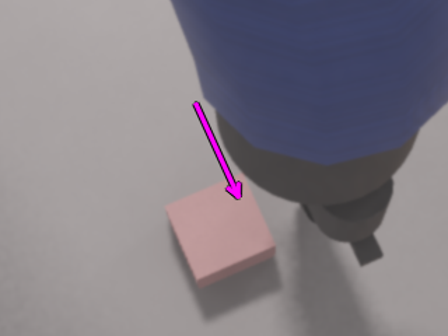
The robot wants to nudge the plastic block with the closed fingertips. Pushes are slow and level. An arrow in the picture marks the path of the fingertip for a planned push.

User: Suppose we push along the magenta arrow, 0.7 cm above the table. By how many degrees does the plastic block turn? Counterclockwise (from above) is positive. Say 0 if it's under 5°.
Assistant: -22
